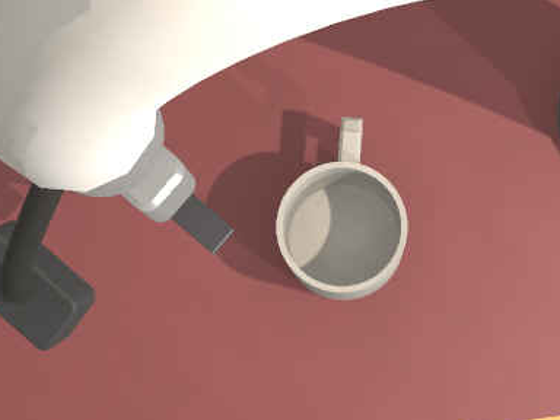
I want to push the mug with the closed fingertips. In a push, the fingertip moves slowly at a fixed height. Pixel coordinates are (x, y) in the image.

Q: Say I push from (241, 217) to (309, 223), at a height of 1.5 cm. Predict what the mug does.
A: It slides along with almost no turn.
